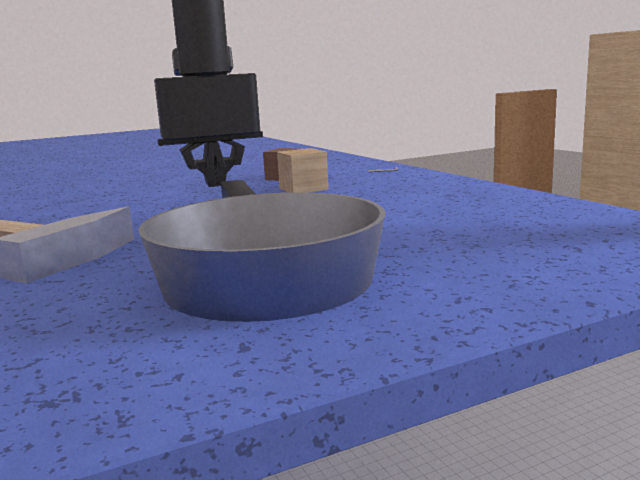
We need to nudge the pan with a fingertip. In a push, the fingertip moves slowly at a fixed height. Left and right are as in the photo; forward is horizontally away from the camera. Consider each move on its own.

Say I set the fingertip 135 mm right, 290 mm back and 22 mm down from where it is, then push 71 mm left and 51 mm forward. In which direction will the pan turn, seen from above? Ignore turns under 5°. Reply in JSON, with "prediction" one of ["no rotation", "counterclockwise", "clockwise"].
{"prediction": "clockwise"}

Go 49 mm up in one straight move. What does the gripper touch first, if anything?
Nothing

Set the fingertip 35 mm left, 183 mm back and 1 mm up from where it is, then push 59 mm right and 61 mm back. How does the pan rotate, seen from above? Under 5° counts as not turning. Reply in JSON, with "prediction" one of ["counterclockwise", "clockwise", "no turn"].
{"prediction": "counterclockwise"}
